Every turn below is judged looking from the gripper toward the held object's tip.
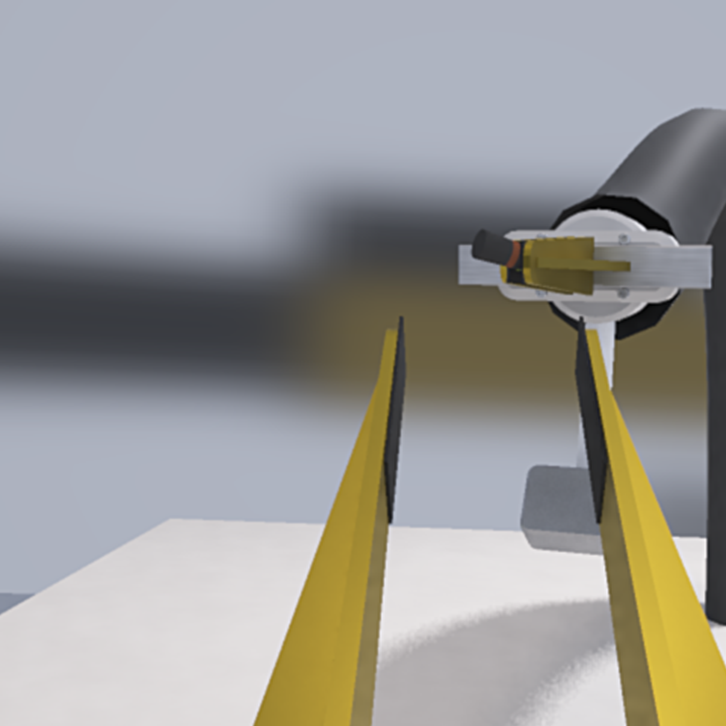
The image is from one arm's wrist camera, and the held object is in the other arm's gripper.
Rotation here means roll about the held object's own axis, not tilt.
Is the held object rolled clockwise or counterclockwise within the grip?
Counterclockwise
